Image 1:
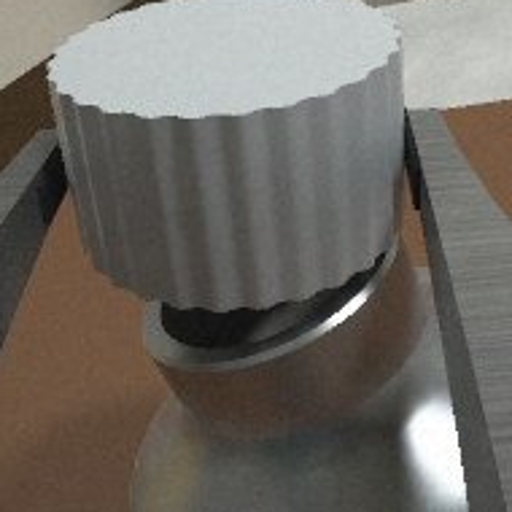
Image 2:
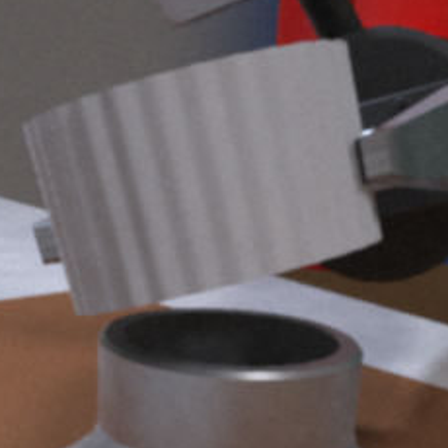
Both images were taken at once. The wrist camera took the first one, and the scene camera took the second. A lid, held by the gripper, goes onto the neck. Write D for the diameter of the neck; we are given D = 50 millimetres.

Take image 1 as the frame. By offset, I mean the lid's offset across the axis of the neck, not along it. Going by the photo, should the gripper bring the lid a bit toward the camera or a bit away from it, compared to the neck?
A bit toward the camera, 1.8 mm.

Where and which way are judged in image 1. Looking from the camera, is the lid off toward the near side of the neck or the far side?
Far side

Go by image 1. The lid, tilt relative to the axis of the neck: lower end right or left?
Left

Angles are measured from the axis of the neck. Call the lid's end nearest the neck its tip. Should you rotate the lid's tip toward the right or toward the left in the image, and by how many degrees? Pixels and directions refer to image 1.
Toward the right, 17°

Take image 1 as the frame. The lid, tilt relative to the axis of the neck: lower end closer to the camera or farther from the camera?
Farther

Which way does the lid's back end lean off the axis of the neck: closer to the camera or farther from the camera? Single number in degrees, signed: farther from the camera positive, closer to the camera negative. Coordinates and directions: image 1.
-8
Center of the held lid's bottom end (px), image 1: (242, 211)
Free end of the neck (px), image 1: (263, 271)
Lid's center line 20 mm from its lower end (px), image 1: (230, 108)
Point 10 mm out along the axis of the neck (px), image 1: (240, 226)
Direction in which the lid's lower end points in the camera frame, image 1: [0.07, 0.93, 0.36]
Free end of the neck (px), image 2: (231, 336)
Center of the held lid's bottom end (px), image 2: (227, 275)
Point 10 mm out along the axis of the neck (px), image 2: (235, 282)
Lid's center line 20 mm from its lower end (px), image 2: (200, 159)
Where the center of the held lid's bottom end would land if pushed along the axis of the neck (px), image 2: (224, 338)
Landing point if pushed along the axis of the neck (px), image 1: (268, 263)
